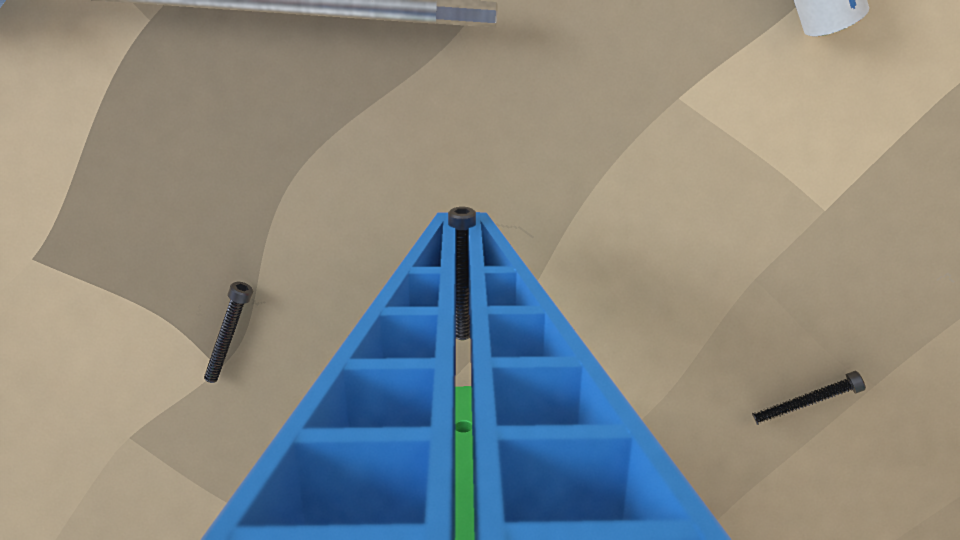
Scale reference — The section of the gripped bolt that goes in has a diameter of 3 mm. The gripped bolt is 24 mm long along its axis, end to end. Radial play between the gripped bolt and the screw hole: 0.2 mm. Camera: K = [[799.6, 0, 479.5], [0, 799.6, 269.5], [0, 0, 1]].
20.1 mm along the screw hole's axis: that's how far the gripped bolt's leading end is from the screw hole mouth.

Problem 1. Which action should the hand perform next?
It's lined up and straight, so slide it straight in.

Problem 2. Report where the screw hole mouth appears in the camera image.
[463, 426]

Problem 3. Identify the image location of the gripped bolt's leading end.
[462, 336]

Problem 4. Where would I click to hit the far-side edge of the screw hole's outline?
[463, 420]

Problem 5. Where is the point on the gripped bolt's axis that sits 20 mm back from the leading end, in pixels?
[462, 234]

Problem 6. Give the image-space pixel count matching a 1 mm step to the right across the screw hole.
5.3

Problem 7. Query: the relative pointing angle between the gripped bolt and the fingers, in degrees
90°

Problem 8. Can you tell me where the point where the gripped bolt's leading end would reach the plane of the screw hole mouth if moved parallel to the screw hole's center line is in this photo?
[463, 426]

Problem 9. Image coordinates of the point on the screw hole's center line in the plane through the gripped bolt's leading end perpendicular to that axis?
[462, 336]

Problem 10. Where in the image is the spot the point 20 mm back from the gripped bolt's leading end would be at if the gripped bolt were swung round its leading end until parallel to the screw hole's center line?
[461, 234]

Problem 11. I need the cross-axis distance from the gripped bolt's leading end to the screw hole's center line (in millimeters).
0 mm
